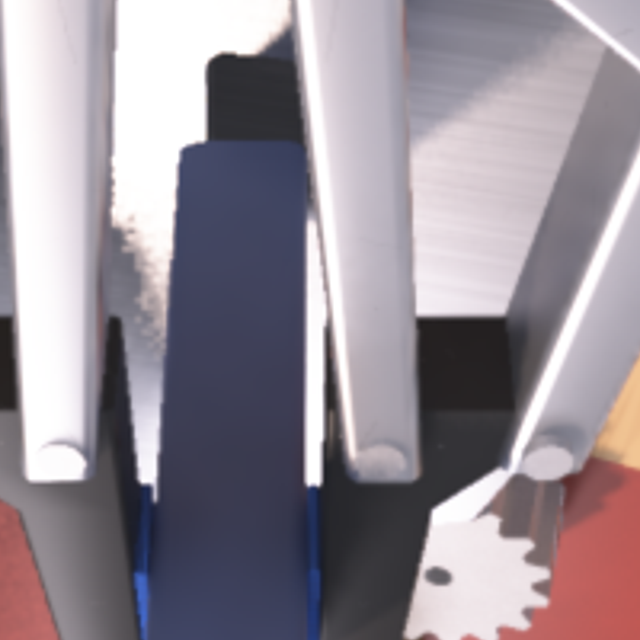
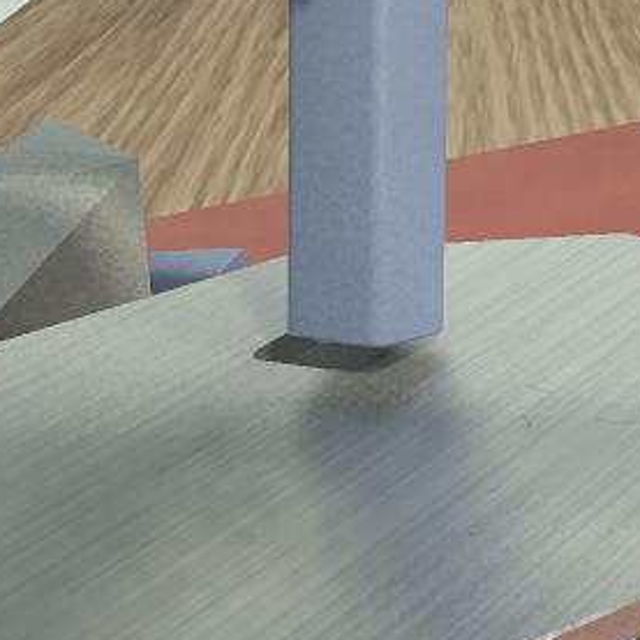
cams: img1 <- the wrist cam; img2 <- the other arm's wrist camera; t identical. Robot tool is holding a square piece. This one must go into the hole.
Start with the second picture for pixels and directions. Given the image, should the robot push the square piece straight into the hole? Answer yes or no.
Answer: No. Tilt the square piece's tail end 9° left and 9° toward the camera, pivoting on its tip. Shift the square piece 4.3 mm left and 8.1 mm away from the camera. Then guide it straight in.
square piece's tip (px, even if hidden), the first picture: [243, 192]
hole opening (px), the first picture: [276, 124]
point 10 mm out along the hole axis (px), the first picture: [258, 173]
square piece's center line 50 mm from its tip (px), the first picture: [233, 485]
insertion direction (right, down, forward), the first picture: [0.23, -0.80, 0.55]
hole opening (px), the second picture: [334, 341]
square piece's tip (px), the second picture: [365, 333]
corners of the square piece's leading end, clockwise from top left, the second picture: [285, 335], [352, 319], [444, 332], [379, 348]
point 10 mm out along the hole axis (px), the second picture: [324, 274]
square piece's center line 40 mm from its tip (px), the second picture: [368, 38]
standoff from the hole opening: 3.3 mm
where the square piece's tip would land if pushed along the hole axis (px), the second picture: [368, 356]
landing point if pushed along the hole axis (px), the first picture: [248, 176]
